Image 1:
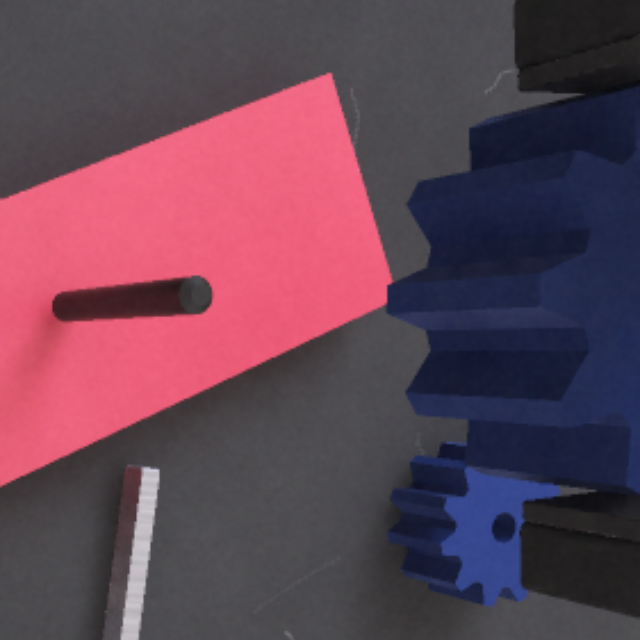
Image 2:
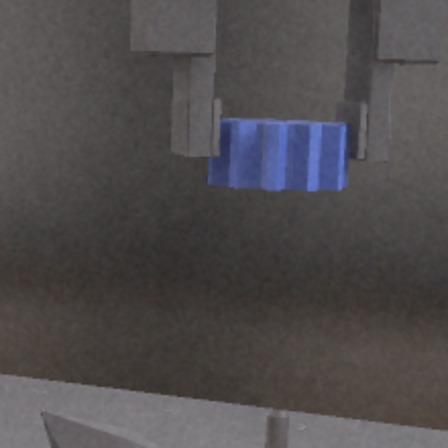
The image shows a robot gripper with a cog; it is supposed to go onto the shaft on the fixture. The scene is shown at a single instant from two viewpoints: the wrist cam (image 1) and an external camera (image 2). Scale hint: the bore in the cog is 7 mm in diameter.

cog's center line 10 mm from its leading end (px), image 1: (636, 292)
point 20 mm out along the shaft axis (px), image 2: (282, 335)
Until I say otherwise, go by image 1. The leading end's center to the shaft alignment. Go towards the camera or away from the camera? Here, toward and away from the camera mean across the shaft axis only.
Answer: away
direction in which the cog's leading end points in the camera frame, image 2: [-0.03, 0.98, 0.20]
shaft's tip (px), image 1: (200, 294)
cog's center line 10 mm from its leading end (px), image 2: (278, 145)
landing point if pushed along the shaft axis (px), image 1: (194, 316)
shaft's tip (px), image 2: (278, 410)
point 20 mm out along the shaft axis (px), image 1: (286, 287)
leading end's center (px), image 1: (536, 297)
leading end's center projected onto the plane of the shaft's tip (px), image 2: (265, 409)
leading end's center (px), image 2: (276, 185)
